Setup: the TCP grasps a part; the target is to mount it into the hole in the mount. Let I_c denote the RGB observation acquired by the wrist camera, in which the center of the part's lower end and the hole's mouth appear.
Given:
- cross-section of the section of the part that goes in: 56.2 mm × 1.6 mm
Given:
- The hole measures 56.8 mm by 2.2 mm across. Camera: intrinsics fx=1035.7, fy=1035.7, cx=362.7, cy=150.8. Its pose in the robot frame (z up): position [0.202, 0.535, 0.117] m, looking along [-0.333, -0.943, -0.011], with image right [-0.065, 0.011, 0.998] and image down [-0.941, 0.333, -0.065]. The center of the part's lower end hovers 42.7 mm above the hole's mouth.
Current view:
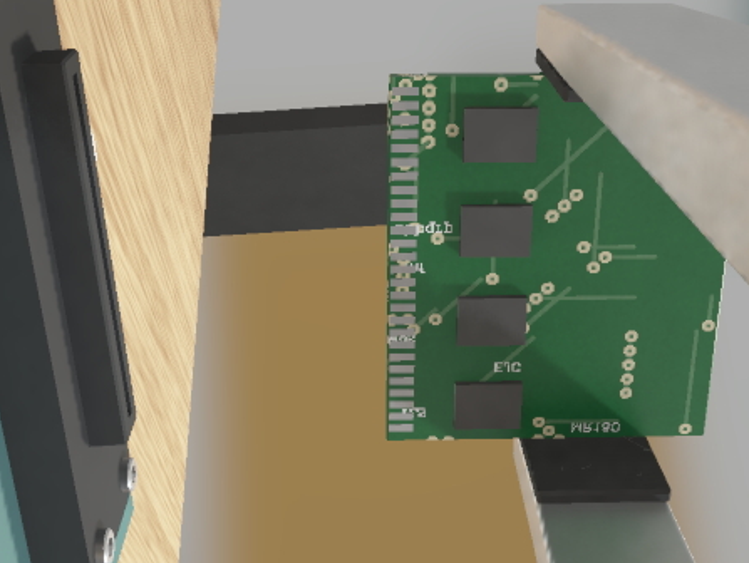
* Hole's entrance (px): [104, 255]
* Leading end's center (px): [387, 267]
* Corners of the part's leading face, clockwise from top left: [388, 79], [388, 82], [386, 435], [385, 429]
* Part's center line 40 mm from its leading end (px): [668, 264]
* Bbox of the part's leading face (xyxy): [385, 79, 388, 435]
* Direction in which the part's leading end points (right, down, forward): [-1.00, 0.01, -0.02]
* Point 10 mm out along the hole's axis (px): [169, 250]
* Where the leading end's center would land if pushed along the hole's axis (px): [86, 287]
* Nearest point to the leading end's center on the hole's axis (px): [384, 237]
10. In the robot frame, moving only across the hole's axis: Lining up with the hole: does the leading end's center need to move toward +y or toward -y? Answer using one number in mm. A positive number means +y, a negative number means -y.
-11.0
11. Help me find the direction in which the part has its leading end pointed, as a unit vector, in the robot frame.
[0.06, 0.01, -1.00]
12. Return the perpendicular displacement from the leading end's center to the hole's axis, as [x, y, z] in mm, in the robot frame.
[-0.2, -11.0, 0.0]
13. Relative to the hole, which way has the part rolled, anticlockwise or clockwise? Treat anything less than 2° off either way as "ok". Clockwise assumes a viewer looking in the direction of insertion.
ok
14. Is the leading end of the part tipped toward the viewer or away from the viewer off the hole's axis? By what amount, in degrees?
Toward, 2°
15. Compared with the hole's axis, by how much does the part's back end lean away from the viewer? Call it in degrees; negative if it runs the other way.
2
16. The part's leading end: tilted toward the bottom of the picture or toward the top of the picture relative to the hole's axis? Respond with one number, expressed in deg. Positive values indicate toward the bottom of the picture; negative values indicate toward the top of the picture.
-3
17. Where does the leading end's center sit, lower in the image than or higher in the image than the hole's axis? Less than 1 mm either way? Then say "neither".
Lower
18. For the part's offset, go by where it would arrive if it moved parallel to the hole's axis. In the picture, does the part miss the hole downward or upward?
It misses downward in the picture.
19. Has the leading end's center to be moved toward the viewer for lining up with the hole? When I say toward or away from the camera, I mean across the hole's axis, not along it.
No
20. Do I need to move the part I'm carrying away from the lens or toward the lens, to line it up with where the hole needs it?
I need to move it away from the lens.
